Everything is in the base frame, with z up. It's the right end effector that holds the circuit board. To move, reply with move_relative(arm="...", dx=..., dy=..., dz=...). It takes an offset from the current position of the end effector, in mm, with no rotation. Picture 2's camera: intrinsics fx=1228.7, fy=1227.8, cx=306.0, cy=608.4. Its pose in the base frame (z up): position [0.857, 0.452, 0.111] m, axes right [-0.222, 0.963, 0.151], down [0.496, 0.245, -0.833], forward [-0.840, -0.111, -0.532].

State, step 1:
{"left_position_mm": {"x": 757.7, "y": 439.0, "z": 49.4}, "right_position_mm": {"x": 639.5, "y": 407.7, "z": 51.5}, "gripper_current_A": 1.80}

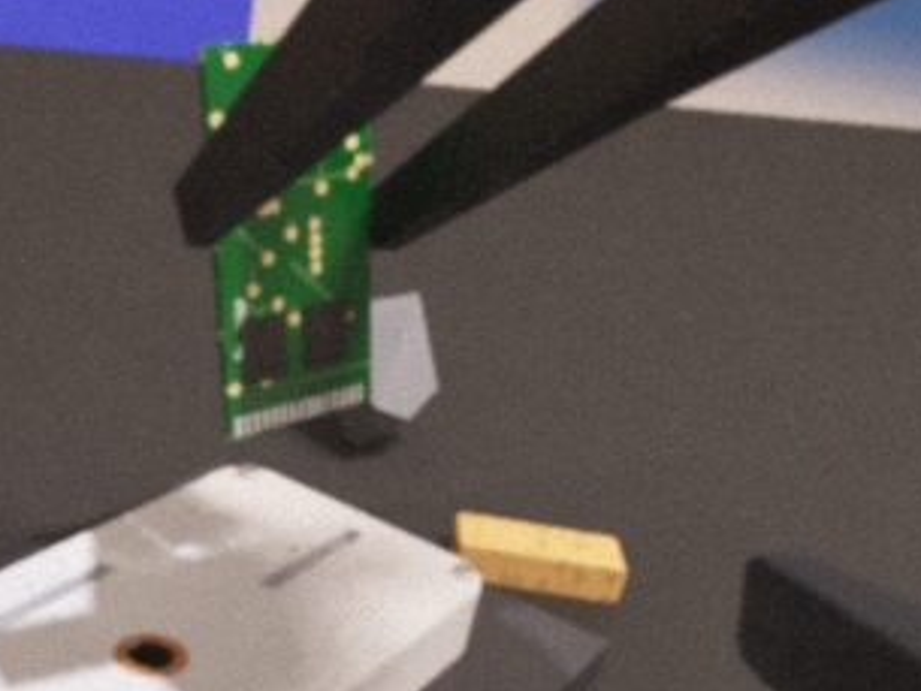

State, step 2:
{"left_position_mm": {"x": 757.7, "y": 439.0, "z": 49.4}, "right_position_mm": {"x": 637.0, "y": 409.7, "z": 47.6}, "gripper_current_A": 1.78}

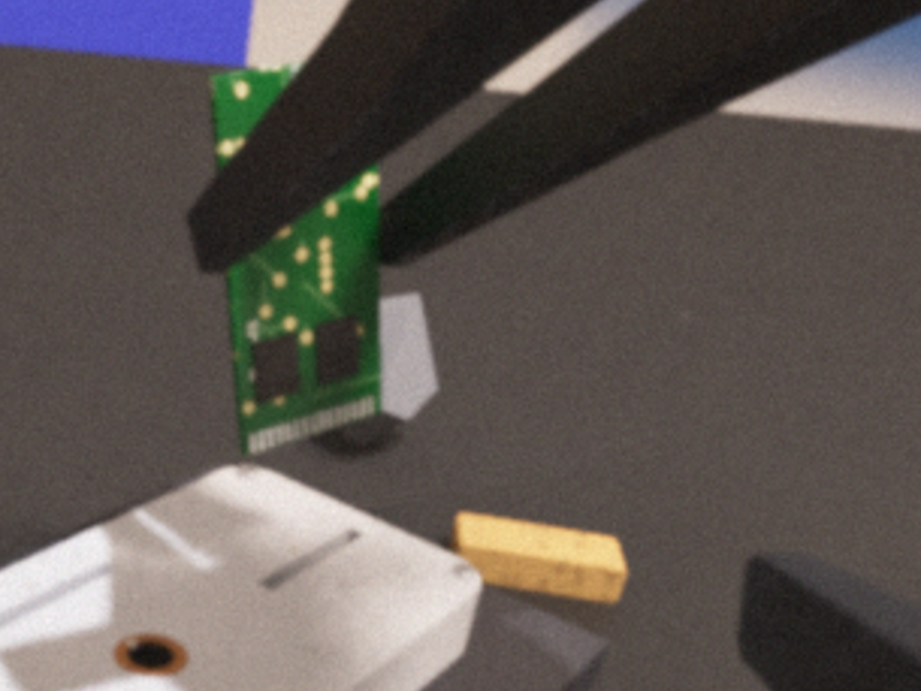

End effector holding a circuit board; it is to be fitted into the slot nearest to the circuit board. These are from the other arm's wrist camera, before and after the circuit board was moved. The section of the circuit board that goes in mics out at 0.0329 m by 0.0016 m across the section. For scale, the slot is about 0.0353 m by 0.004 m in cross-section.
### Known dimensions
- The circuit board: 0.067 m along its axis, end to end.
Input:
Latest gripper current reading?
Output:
1.78 A
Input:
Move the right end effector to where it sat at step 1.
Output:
move_relative(arm="right", dx=2.5, dy=-2.0, dz=3.9)
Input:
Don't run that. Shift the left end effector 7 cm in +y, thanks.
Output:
move_relative(arm="left", dx=0.0, dy=70.0, dz=0.0)
